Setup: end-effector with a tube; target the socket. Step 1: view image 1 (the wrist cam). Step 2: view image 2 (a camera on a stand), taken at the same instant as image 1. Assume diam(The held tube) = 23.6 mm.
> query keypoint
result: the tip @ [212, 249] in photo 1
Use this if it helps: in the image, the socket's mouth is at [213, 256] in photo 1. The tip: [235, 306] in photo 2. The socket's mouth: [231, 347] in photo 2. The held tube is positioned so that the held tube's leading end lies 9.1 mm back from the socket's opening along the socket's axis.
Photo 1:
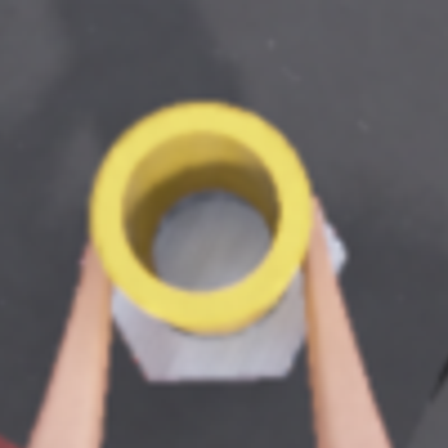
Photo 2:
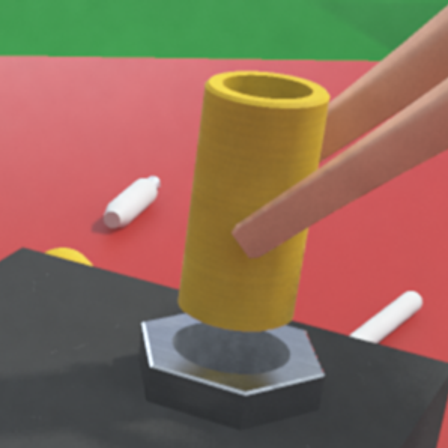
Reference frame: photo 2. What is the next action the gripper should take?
It's lined up and straight, so push it straight in.
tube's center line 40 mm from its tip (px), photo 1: [202, 216]
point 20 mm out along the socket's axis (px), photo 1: [208, 244]
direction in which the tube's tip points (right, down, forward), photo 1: [0.02, 0.30, 0.95]
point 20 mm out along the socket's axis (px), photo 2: [244, 258]
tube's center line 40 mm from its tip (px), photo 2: [263, 117]
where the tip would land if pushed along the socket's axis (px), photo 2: [229, 346]
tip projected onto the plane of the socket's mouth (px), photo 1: [214, 255]
